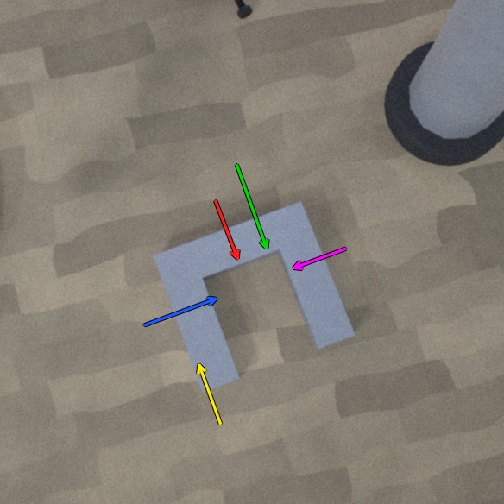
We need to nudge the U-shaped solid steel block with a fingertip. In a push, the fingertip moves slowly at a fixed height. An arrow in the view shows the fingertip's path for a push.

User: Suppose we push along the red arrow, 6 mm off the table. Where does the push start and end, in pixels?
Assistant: From (215, 201) to (237, 258)

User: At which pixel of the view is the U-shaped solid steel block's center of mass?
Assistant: (248, 285)

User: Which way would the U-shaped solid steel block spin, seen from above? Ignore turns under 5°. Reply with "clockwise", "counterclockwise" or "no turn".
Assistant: no turn
